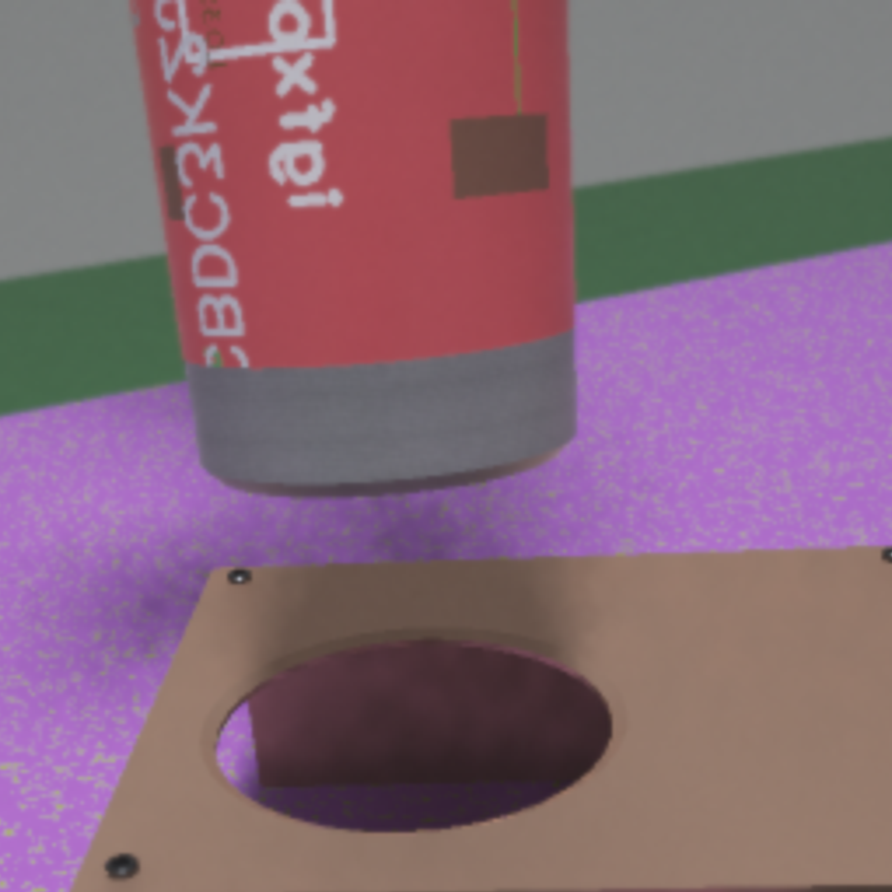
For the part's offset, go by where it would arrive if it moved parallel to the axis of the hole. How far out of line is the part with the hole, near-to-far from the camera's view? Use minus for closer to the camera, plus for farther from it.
+6 mm
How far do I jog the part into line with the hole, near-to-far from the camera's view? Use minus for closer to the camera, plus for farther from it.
-6 mm
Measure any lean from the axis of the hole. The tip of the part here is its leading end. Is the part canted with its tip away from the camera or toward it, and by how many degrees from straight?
Tip toward the camera, 7.9°
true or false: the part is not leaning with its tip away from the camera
true
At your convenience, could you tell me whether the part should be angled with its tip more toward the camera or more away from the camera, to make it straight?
Away
